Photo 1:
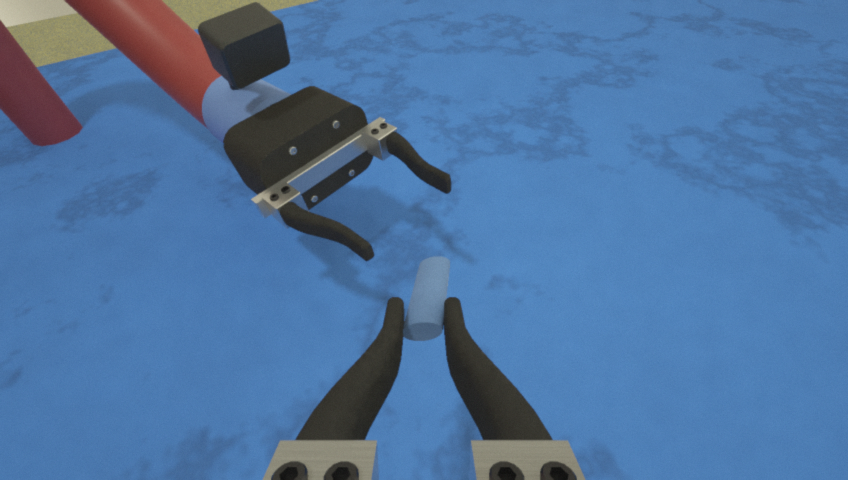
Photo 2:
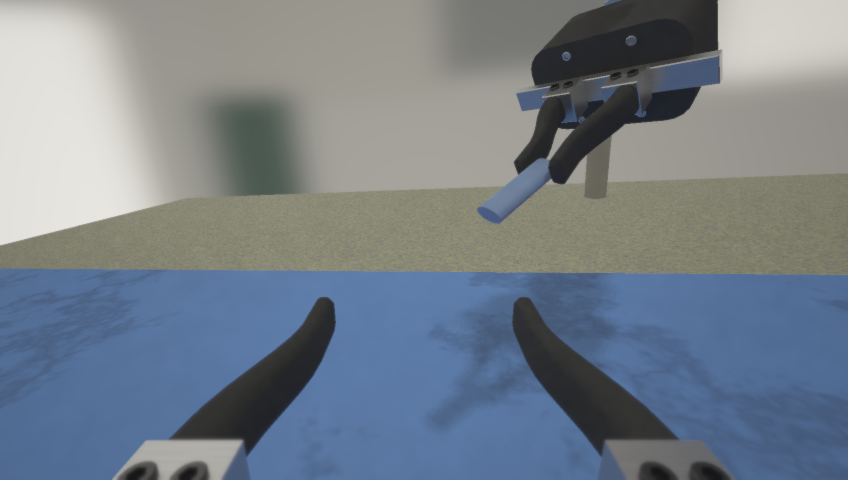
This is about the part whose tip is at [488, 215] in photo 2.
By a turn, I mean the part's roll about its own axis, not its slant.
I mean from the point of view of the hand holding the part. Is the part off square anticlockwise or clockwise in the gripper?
Anticlockwise
